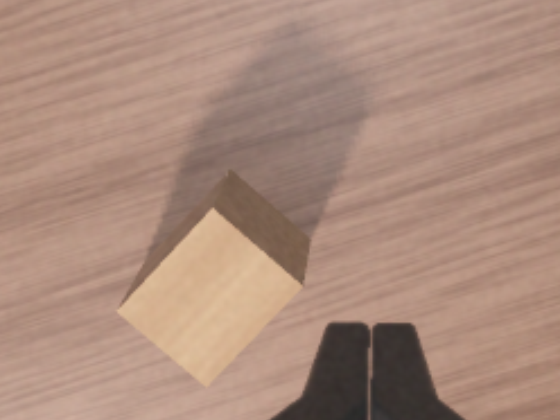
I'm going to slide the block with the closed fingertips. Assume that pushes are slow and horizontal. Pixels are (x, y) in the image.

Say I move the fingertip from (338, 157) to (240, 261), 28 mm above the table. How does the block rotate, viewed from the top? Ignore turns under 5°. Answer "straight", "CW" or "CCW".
straight
